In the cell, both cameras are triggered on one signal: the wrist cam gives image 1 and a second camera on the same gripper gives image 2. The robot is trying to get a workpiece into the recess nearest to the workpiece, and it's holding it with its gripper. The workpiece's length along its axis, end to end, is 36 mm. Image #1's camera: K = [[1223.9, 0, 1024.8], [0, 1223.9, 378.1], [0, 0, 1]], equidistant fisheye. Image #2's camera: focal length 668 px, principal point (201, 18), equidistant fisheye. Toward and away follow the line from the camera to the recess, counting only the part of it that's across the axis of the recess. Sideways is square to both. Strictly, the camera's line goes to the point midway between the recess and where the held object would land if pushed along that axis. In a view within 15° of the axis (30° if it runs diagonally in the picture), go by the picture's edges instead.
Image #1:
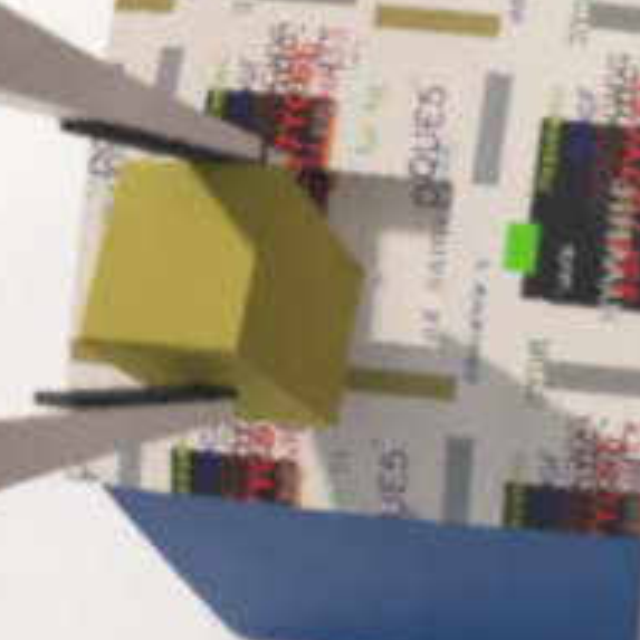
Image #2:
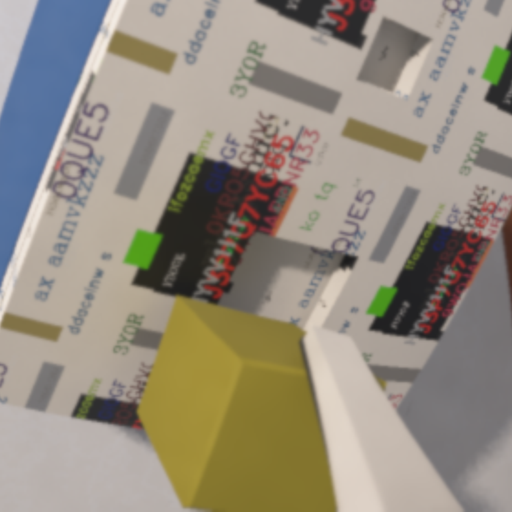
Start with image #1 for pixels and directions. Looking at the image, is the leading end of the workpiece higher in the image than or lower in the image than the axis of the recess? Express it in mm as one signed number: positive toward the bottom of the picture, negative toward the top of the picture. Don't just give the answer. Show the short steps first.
Tip at (278, 342), recess at (366, 255)
Gap along the axis ≈ 7.2 mm
Pushed straight in, it lands at (292, 341)
Its miss has a component of 84.5 px toward the bottom of the picture
Scale that way ≈ 6.85 px/mm
Offset = 84.5 / 6.85 = 12.3 mm
=> 12.3
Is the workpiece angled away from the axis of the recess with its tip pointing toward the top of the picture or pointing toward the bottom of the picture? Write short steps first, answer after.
Tip at (278, 342)
30 mm back along its center line: (193, 268)
If it were straight, that would be at (208, 348)
The difference has a component of 80.6 px toward the top of the picture
At about 8.47 px/mm, that's 80.6 / 8.47 = 9.5 mm
Its tail end leans asin(9.5 / 30) = 18° that way, so its tip points toward the bottom of the picture
=> down
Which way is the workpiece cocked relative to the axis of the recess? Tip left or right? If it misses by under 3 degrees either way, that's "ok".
right
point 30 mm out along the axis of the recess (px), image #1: (314, 244)
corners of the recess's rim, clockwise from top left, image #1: (300, 166), (454, 180), (436, 346), (282, 331)
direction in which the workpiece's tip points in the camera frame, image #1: [-0.21, 0.27, 0.94]
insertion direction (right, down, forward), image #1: [-0.31, -0.05, 0.95]
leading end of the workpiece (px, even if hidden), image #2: (215, 367)
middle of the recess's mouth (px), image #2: (281, 298)
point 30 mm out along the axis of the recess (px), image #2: (350, 395)
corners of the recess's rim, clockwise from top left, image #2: (253, 231), (359, 256), (305, 354), (200, 337)
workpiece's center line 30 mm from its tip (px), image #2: (276, 433)
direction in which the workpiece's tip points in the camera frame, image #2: [-0.26, 0.16, 0.95]
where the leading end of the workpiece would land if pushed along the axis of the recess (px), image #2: (205, 344)
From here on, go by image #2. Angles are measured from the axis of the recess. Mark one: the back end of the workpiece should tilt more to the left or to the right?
left
